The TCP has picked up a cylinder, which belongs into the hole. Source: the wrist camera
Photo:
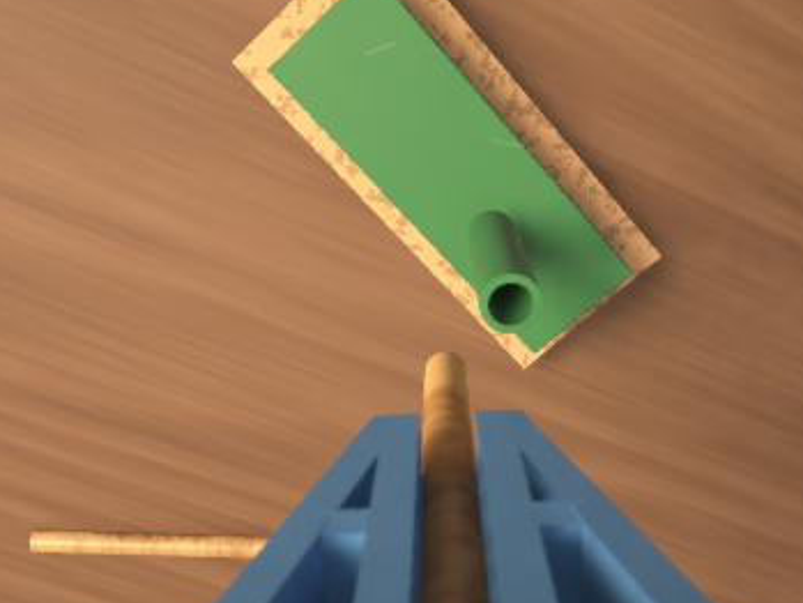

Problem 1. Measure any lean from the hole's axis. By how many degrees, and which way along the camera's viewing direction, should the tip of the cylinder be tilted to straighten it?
2° toward the camera
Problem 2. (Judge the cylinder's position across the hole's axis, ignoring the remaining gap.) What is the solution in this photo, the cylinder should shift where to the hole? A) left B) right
B
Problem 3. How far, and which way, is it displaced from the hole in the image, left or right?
10.1 mm left
